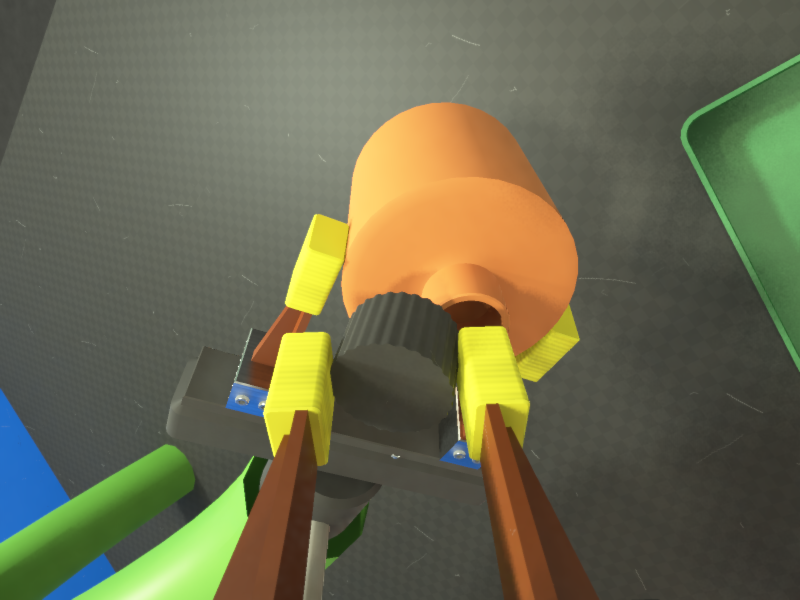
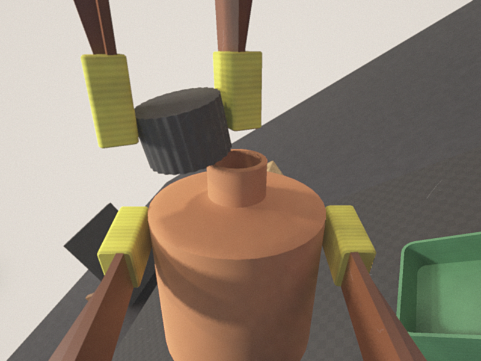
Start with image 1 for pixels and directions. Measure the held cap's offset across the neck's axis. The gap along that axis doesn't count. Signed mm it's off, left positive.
16.0 mm

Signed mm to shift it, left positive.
-16.0 mm

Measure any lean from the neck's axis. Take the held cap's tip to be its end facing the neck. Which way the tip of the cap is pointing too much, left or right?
It points too much to the right.

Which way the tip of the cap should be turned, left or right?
It should be turned to the left.

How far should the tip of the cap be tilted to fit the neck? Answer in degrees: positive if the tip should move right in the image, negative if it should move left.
-12°

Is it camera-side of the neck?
Yes.

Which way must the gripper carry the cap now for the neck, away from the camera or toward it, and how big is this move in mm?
Away from the camera, 3.3 mm.

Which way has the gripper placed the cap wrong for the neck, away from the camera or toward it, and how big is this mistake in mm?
Toward the camera, 3.3 mm.
